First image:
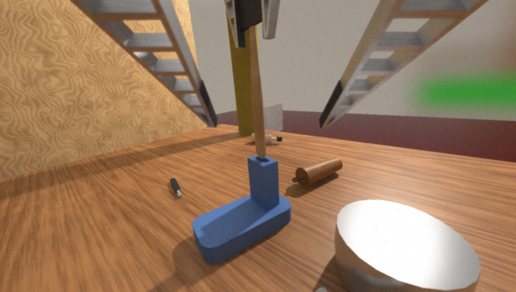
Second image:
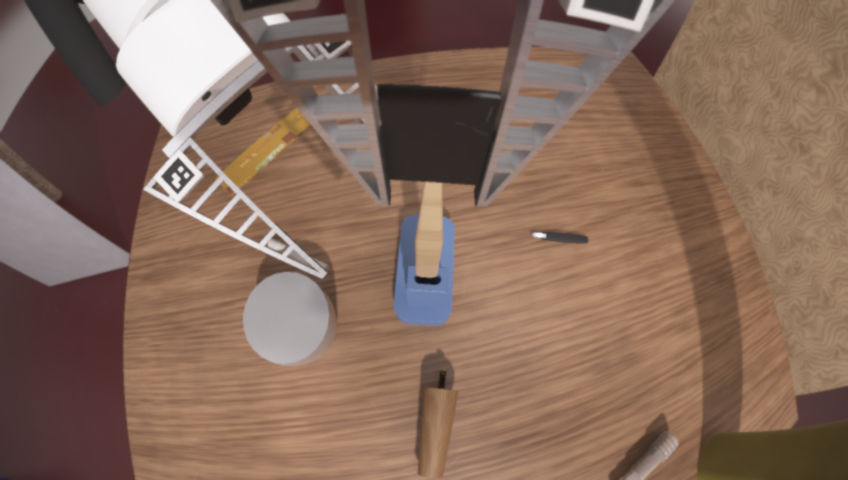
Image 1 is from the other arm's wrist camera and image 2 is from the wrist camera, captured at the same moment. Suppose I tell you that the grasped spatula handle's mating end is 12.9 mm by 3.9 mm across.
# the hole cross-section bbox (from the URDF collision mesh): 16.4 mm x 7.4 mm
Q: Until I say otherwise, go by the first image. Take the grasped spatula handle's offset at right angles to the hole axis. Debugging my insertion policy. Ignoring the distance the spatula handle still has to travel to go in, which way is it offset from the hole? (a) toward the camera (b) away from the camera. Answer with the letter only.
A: a
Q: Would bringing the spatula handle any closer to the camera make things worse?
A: Yes
